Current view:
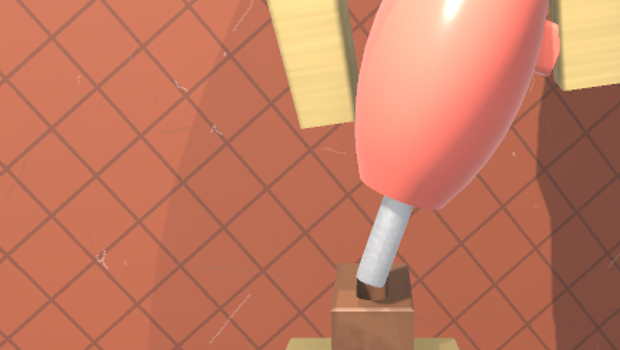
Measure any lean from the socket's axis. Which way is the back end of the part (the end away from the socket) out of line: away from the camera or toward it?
Away from the camera
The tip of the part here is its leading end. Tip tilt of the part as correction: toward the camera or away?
As correction, the tip should be tilted 4° away from the camera.
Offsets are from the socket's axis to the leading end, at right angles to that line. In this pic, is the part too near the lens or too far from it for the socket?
Too near
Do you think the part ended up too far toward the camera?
Yes
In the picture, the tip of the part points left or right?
left
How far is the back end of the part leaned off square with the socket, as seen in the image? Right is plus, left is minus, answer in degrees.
19°
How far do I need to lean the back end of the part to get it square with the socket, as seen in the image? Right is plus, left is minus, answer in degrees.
-19°
